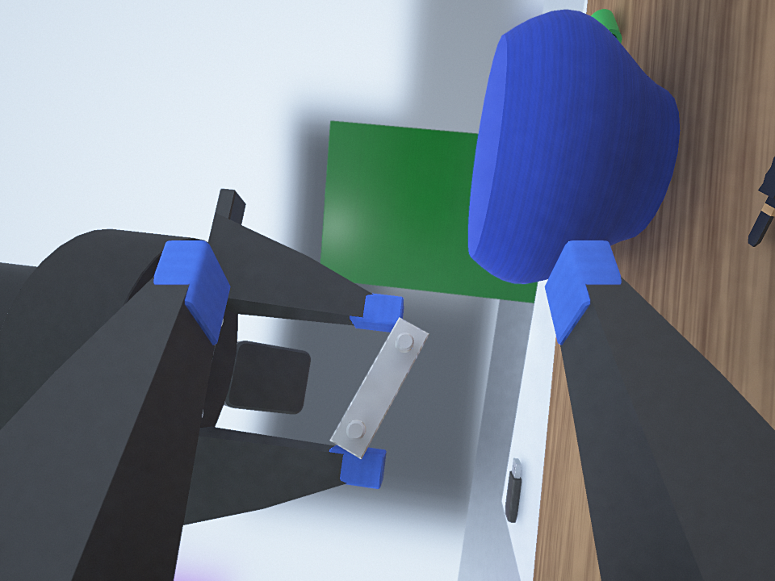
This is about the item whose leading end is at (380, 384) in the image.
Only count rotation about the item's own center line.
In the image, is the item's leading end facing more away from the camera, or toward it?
Toward

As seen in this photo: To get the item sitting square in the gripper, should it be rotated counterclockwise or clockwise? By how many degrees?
Counterclockwise, 22 degrees

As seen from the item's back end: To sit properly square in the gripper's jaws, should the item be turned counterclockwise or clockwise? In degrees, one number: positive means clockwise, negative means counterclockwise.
22
